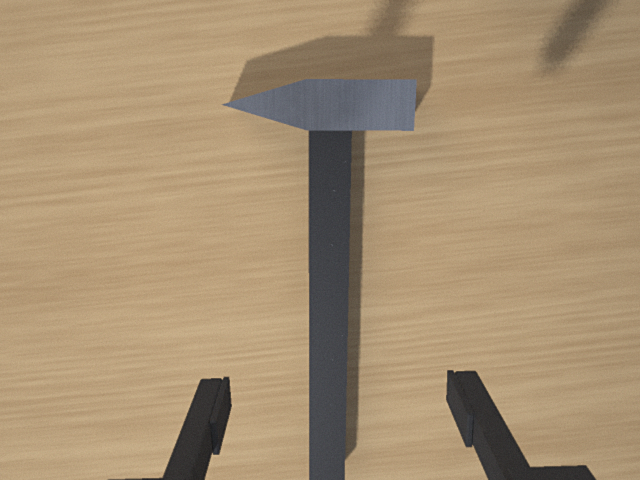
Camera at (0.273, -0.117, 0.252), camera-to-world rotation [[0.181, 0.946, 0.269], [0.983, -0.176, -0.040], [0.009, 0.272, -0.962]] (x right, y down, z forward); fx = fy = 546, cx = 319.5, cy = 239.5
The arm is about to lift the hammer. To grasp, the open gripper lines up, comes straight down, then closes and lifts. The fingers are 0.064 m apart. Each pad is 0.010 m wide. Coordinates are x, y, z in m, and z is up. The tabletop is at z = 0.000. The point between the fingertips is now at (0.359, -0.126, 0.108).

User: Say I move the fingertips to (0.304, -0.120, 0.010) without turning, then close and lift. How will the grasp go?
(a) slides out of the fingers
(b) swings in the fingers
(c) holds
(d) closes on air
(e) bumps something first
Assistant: c

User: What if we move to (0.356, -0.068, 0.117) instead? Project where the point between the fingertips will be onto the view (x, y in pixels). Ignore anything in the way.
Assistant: (547, 360)

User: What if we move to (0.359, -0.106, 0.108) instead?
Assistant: (405, 376)
